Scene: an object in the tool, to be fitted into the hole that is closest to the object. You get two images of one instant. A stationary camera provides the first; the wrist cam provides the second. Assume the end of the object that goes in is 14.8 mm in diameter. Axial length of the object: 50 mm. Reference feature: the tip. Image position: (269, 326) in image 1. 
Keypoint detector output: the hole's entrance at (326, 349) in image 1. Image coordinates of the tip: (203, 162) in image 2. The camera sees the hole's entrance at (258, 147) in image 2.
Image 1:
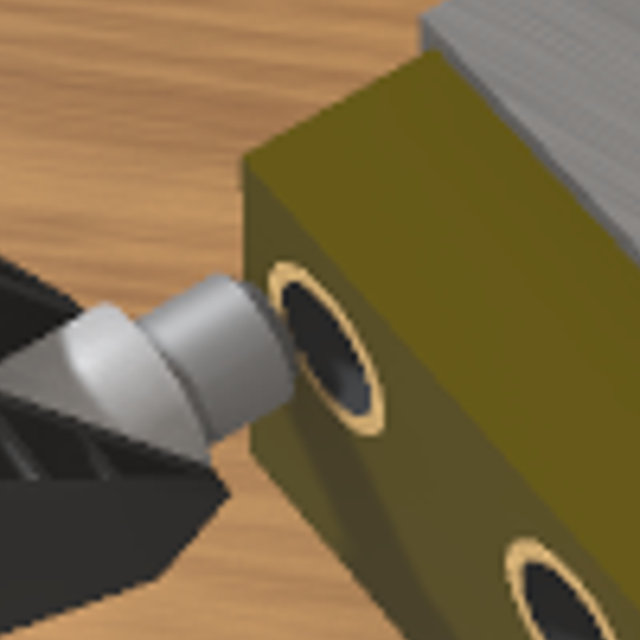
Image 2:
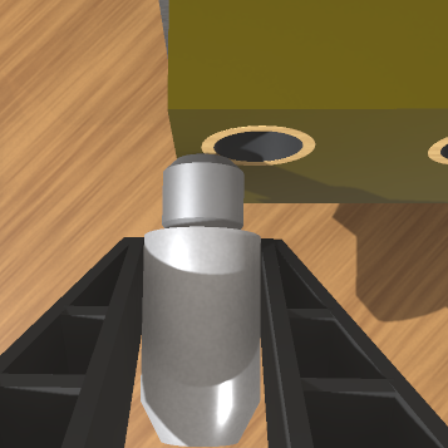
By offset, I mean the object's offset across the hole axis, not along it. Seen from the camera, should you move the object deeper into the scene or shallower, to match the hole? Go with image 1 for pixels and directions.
Shallower

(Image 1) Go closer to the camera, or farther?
Closer.
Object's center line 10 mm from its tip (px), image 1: (187, 375)
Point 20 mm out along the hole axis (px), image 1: (158, 448)
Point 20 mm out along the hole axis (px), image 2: (258, 261)
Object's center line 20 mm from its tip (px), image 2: (202, 270)
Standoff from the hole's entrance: 0.3 mm
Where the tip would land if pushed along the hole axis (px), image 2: (203, 160)
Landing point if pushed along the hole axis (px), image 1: (272, 324)
